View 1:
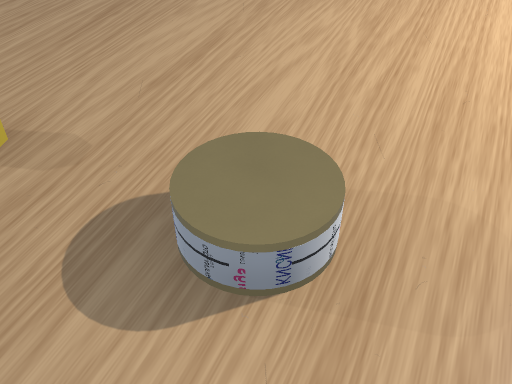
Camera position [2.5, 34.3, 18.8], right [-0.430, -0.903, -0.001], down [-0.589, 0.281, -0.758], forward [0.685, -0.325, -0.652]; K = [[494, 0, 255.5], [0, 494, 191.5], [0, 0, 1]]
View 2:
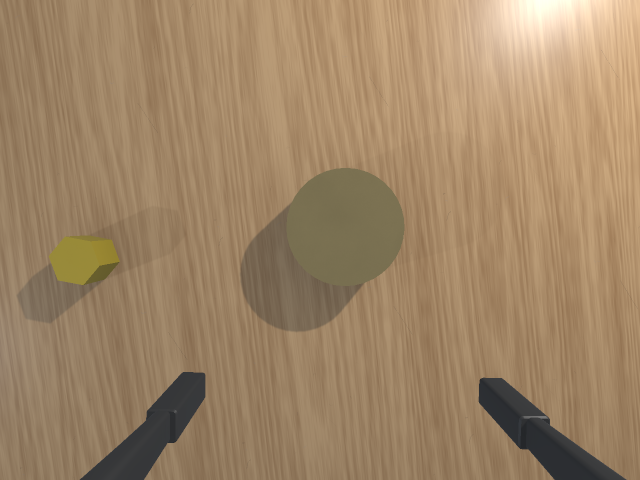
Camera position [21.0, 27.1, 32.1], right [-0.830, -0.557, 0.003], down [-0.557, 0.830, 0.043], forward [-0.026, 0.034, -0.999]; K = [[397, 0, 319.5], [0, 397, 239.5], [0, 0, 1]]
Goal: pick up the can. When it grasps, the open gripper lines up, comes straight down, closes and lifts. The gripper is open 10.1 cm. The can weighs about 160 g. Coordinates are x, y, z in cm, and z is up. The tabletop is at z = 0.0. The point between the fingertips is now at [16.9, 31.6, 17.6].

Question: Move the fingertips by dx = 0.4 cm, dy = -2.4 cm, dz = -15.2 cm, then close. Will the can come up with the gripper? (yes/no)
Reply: no

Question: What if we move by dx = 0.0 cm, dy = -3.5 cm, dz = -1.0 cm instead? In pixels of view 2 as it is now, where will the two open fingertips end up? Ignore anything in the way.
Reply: [261, 303] and [519, 308]

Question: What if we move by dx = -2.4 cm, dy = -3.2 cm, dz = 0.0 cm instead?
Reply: [307, 350] and [580, 355]

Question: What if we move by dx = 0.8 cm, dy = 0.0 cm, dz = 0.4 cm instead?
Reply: [183, 377] and [464, 382]

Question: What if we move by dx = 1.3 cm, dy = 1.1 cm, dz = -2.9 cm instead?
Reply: [185, 362] and [413, 366]

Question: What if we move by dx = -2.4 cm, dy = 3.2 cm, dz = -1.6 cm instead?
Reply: [223, 462] and [466, 466]

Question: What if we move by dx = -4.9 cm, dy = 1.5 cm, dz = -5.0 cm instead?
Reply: [300, 422] and [501, 425]

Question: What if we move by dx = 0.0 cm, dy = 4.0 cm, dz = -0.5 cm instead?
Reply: [152, 464] and [414, 469]

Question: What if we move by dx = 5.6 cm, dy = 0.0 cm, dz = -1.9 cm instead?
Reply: [105, 292] and [348, 296]
